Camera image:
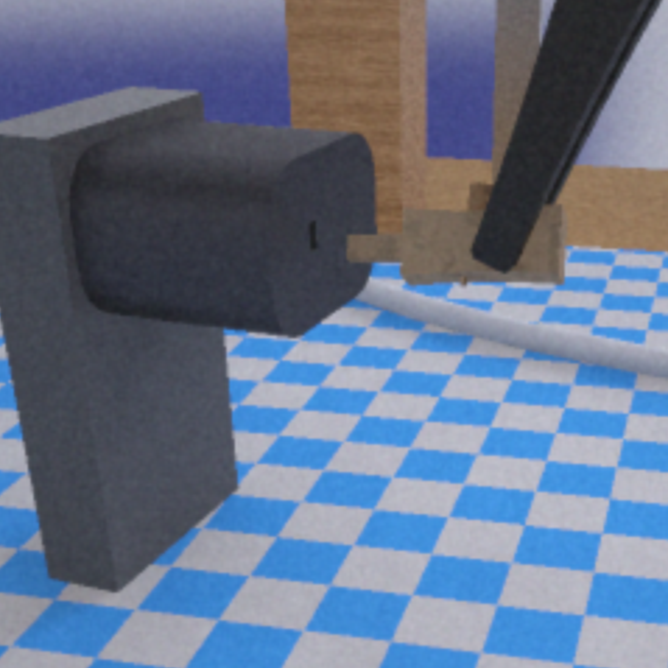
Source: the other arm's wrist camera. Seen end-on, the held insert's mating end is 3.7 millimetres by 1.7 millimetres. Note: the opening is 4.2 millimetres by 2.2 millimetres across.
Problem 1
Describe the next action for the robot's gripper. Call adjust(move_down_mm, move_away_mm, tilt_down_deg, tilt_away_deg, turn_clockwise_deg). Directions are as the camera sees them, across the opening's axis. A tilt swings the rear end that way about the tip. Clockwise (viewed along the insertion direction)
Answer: adjust(-1.2, -2.2, 7, -5, -33)
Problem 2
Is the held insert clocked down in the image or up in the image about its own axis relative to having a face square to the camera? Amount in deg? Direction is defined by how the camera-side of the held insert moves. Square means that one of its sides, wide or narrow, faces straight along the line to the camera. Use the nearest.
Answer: Unclear from this view: probably between 59.0° up and 8.0° up. I'd look again from closer, or from another side.
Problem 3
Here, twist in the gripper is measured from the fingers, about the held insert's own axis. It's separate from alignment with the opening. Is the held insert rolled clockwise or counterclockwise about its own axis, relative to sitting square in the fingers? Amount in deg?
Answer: Unclear from this view: somewhere between 53.0° clockwise and 3.0° clockwise. A closer look or another angle would help.
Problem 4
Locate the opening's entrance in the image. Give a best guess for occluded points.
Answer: [313, 236]
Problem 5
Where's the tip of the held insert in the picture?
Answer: [349, 248]
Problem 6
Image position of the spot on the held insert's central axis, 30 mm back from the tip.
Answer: [547, 245]
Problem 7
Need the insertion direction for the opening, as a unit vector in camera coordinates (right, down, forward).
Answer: [-0.94, -0.18, 0.29]
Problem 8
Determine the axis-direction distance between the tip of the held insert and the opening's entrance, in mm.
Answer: 5.0 mm
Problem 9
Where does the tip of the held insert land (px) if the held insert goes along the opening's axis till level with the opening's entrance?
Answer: [318, 245]
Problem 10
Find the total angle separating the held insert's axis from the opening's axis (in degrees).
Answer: 8.2°
